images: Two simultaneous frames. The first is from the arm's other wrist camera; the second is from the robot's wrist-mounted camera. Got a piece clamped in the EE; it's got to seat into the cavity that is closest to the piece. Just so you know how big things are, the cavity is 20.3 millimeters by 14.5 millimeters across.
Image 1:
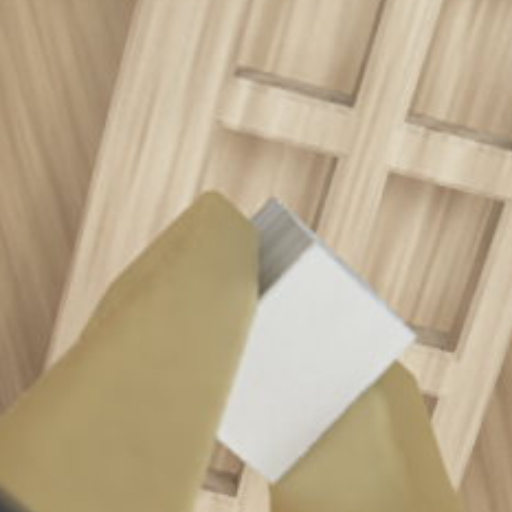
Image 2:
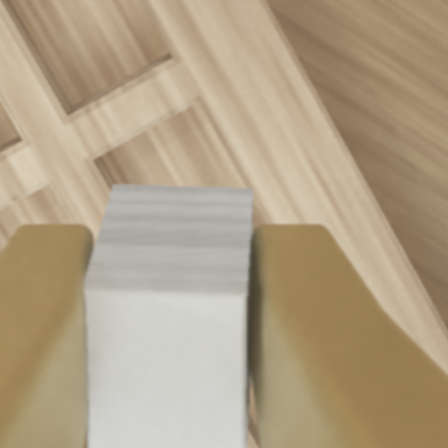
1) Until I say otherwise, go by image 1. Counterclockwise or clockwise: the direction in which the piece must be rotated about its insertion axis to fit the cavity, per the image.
counterclockwise

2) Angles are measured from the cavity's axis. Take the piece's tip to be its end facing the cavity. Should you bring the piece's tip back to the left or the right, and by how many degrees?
The right, 11°

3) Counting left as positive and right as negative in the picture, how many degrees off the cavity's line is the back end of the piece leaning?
-11°

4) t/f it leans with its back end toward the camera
true
